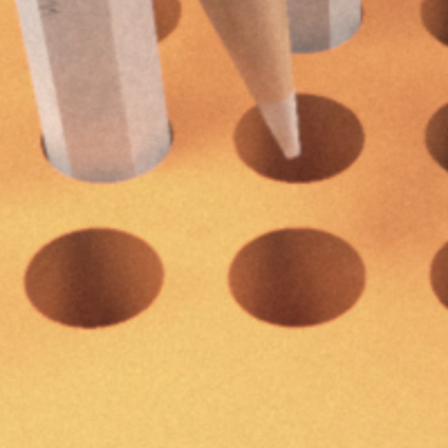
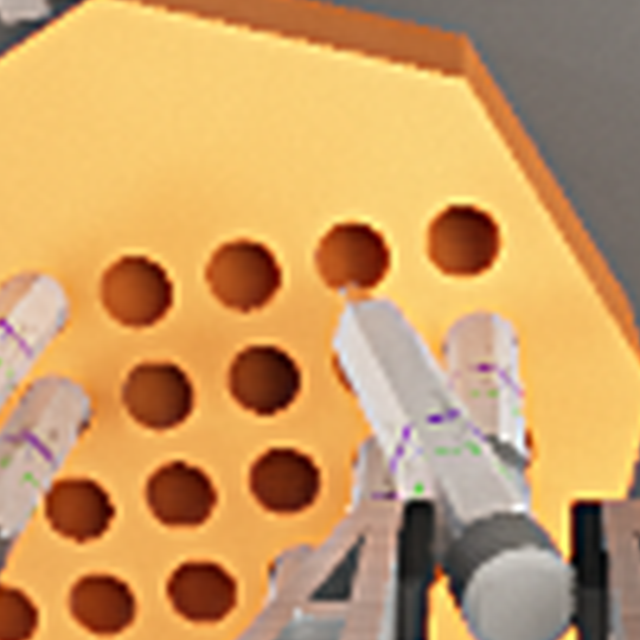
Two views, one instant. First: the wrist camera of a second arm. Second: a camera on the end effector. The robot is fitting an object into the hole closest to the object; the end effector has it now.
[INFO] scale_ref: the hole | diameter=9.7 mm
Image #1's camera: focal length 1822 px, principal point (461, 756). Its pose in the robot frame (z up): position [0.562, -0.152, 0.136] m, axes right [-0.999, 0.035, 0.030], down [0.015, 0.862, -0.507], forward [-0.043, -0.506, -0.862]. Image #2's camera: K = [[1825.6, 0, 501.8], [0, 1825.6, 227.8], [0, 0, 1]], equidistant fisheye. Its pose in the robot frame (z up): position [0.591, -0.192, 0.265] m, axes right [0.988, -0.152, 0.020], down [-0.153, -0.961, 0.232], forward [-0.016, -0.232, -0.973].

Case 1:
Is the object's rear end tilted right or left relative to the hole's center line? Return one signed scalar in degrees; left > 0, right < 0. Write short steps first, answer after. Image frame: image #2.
Leading end at (347, 287)
50 mm back along its center line: (423, 425)
If it were straight, that would be at (315, 426)
The difference has a component of 107.6 px right
At about 10.6 px/mm, that's 107.6 / 10.6 = 10.2 mm
Its rear end leans asin(10.2 / 50) = 12° that way, so its leading end points left
So: -12

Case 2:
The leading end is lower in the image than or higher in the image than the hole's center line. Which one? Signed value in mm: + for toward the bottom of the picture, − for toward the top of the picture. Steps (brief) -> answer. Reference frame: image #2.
Leading end at (347, 287), hole at (352, 258)
Gap along the axis ≈ 10.0 mm
Pushed straight in, it lands at (352, 266)
Its miss has a component of 7.6 px toward the bottom of the picture
Scale that way ≈ 7.72 px/mm
Offset = 7.6 / 7.72 = 1.0 mm
So: 1.0
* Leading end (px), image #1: (292, 153)
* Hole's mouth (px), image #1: (297, 276)
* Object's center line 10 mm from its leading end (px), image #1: (251, 21)
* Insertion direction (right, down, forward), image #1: [-0.03, 0.51, 0.86]
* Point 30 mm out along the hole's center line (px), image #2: (336, 326)
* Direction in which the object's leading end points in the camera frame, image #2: [-0.22, -0.23, 0.95]
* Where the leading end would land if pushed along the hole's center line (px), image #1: (299, 266)
